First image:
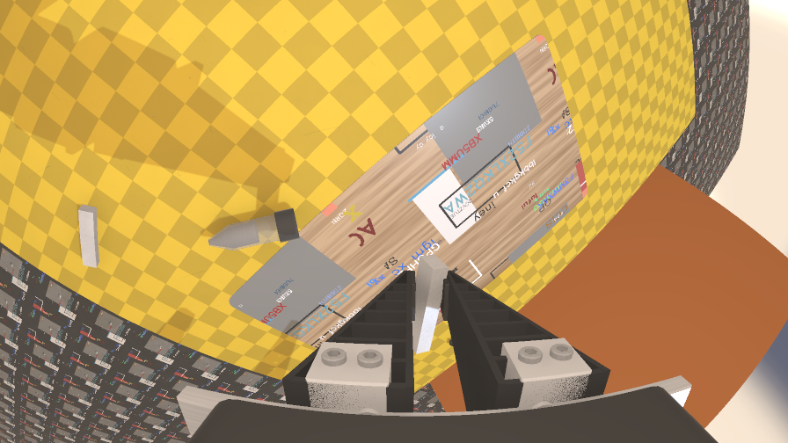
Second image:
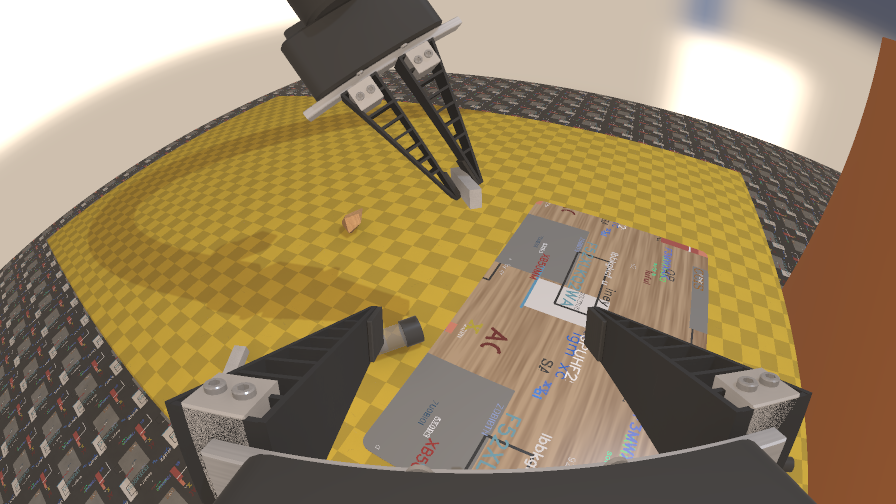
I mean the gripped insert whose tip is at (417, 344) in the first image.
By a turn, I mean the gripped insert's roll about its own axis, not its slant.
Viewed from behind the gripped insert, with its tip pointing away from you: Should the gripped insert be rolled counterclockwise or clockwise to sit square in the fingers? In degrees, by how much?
26° clockwise

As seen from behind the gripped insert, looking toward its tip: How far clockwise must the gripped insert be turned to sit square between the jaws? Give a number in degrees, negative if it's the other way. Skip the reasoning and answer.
26

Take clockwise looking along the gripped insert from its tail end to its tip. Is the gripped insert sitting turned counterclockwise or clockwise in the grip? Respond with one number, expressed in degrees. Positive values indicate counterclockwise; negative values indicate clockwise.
26

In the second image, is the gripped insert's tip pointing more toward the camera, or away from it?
toward
